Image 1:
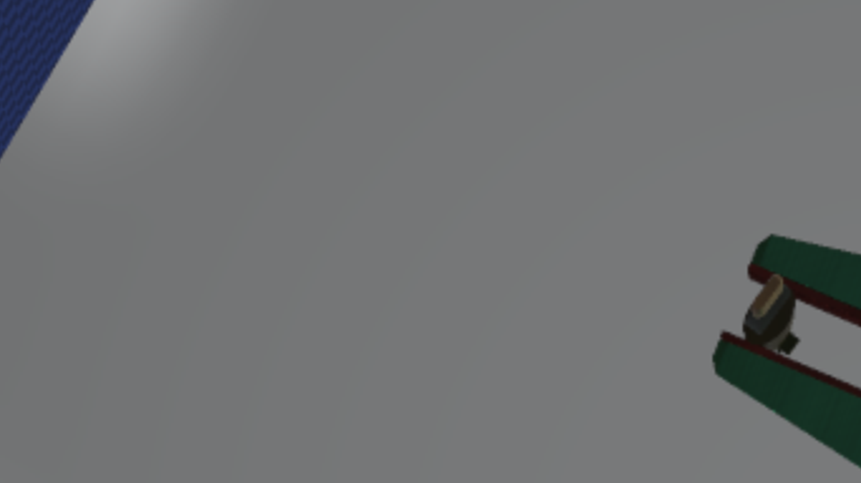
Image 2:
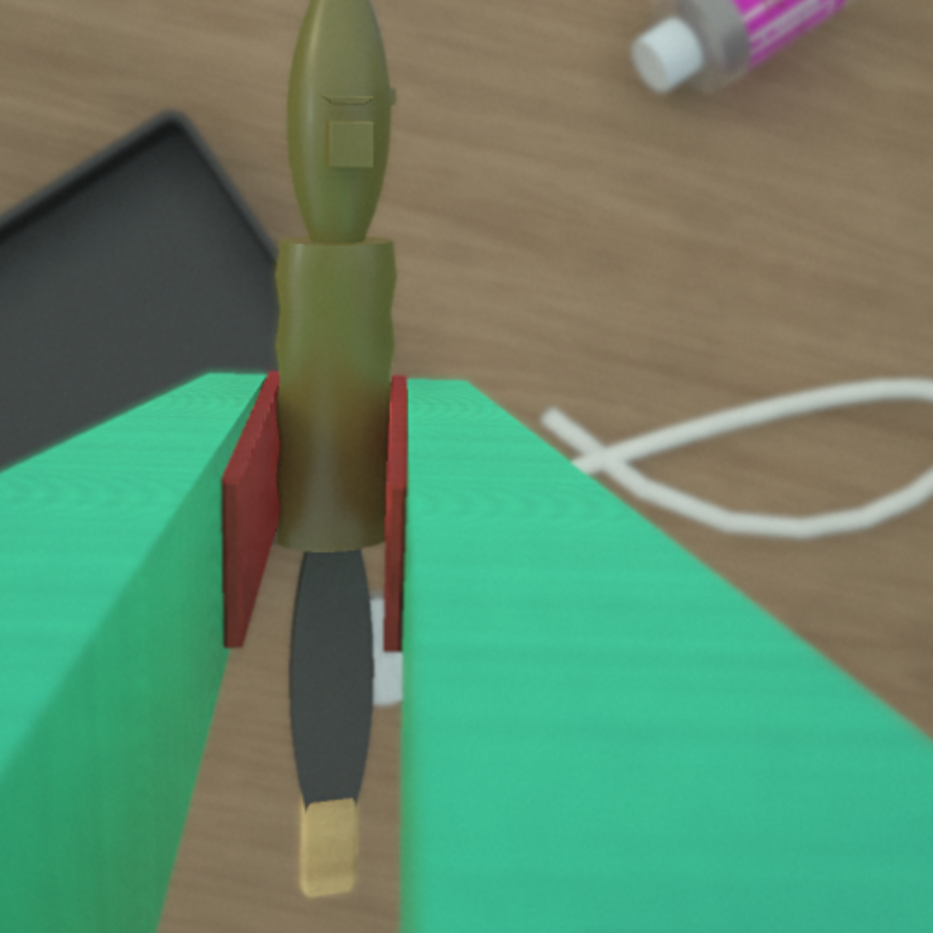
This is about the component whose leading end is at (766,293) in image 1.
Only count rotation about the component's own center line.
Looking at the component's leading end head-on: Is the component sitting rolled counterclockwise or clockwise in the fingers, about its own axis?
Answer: clockwise

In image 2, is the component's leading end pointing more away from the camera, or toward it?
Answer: away

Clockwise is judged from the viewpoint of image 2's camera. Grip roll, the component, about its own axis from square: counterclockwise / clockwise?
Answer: counterclockwise
